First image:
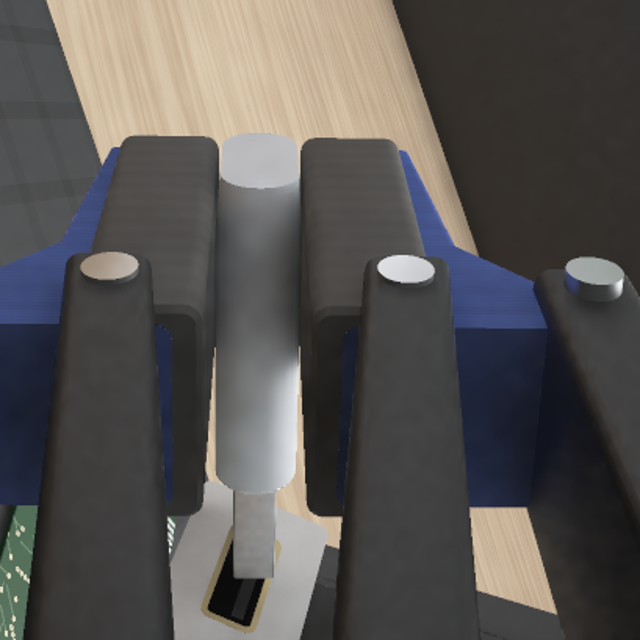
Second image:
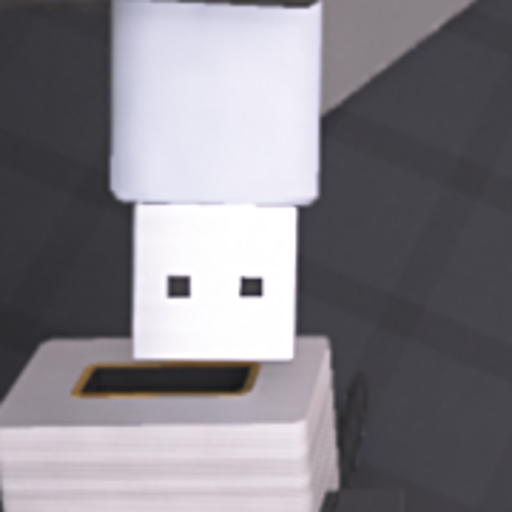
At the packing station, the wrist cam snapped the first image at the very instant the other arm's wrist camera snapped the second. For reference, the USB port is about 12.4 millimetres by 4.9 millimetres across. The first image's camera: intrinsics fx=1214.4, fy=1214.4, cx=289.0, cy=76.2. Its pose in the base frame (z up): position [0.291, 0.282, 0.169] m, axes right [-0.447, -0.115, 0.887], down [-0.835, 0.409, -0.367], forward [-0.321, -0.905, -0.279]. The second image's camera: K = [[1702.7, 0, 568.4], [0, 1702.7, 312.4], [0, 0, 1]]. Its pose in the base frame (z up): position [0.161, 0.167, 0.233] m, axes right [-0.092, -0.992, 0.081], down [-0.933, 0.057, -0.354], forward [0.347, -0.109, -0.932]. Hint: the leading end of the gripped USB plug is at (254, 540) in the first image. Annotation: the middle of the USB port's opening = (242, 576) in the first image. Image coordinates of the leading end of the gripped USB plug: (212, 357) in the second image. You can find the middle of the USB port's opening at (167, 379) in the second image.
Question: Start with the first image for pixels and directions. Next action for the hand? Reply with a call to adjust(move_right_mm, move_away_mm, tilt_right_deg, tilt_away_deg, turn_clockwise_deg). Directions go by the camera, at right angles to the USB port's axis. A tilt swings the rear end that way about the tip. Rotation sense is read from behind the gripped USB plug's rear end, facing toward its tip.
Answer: adjust(0.3, -3.6, 17, -2, 13)
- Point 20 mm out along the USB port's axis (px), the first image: (296, 443)
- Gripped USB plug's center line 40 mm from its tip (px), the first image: (258, 218)
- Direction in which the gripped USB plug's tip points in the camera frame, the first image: [-0.02, 0.94, 0.34]
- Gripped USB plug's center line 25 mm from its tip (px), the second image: (218, 27)
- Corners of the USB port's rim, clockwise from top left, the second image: (94, 367), (253, 365), (242, 392), (78, 394)
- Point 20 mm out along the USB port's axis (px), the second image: (139, 129)
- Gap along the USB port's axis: 1.7 mm
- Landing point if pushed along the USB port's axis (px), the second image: (215, 378)
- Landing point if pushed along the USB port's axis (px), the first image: (250, 551)
